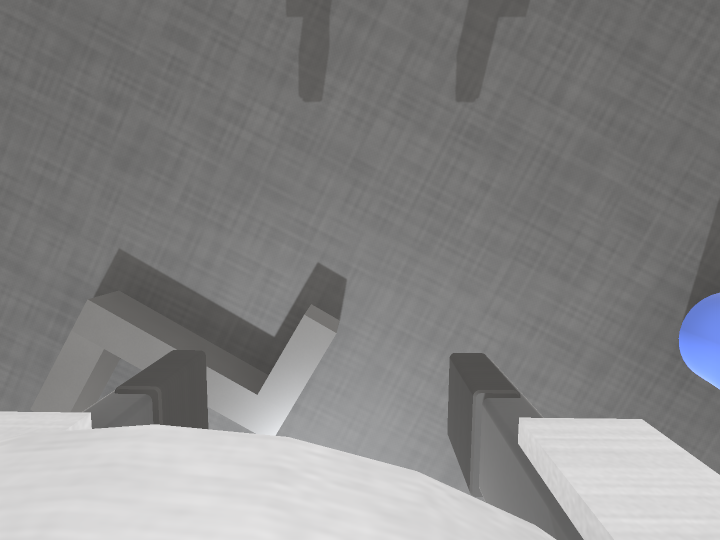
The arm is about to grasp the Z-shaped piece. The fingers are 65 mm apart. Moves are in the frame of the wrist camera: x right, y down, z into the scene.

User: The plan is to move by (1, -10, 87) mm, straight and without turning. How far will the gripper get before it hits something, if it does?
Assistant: All the way

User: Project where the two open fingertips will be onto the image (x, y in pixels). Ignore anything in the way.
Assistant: (275, 319) and (412, 320)

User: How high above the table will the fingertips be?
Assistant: 44 mm
